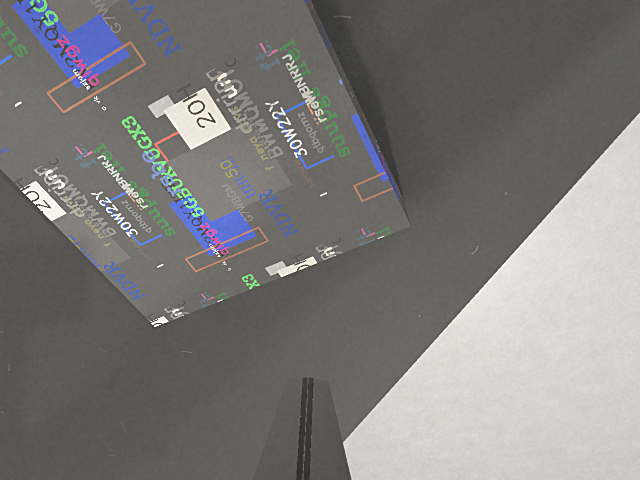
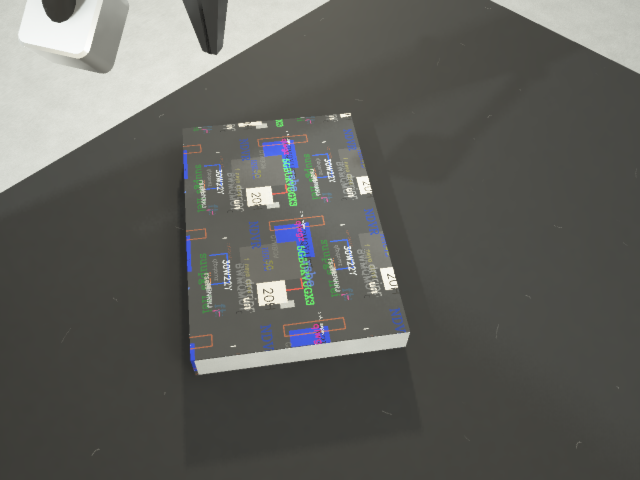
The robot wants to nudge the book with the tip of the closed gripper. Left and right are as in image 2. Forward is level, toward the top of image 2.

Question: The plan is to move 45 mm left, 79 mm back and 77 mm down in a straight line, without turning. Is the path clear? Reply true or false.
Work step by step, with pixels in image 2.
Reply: Path of the gripper's tip: (212, 50) to (149, 213)
Height above the table: 110 mm to 33 mm
Nothing is in the way.
Answer: true
